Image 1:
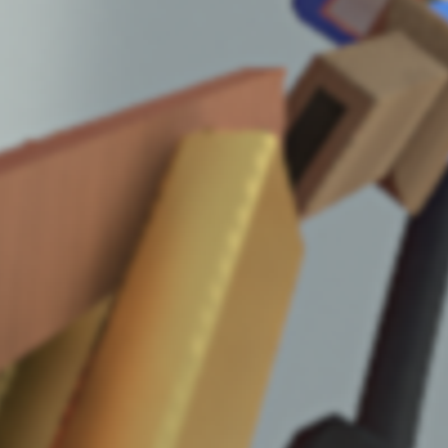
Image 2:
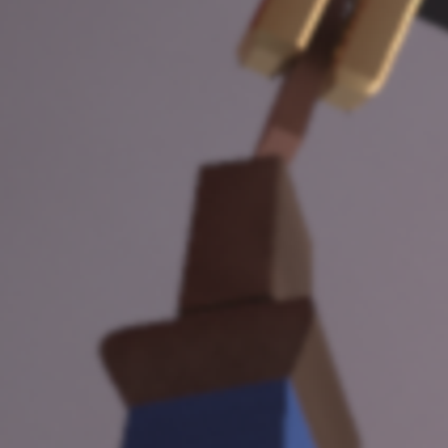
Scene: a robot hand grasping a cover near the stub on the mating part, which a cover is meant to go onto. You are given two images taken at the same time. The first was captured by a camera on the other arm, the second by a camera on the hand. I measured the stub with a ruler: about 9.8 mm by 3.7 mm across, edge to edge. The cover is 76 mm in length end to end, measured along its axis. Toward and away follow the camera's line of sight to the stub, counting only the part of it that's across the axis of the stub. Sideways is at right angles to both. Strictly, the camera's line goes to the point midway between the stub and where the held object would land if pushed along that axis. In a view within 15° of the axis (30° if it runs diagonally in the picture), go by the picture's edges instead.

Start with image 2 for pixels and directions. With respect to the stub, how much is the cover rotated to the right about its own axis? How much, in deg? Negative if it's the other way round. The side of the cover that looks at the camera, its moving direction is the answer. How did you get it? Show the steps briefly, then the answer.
Across its leading end, its midline runs from (217, 214) to (299, 202)
Matched to the stub, that would run from (218, 196) to (297, 219)
So it's rolled about 35° to the left
So: -35
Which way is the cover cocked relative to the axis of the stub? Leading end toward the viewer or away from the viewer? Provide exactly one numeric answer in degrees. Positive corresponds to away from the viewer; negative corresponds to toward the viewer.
-1
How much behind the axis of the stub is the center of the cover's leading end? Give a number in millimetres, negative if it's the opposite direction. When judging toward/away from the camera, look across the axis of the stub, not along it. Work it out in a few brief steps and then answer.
Image 2: leading end at (258, 208), stub at (272, 162)
Image 1: leading end at (304, 139), stub at (262, 124)
Let g be the gap along the axis, d the offset away from image 2's camera, and s the offset to the right in image 2
s ≈ 0.3 mm
In image 2 it looks 5.2 mm out along the axis: 0.59 g + 0.81 d = 5.2
In image 1 it looks 3.1 mm across the axis (down is positive): -0.85 d + 0.53 s = 3.1
Solving: g = 13.6 mm, d = -3.5 mm
So: -3.5
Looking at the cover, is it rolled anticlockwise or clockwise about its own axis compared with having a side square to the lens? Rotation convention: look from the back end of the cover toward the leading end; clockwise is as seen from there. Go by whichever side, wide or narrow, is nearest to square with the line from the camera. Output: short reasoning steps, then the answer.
Across its leading end, its midline runs from (217, 214) to (299, 202)
Square to the camera, that would run from (215, 205) to (300, 211)
So it's rolled about 18° anticlockwise
So: anticlockwise
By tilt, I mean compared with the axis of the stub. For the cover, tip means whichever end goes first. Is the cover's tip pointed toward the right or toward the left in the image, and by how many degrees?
Toward the left, 8°
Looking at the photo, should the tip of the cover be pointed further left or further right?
It should be pointed further right.
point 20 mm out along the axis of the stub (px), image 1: (326, 92)
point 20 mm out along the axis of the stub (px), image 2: (234, 267)
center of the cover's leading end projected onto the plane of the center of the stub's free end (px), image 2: (282, 140)
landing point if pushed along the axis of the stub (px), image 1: (257, 167)
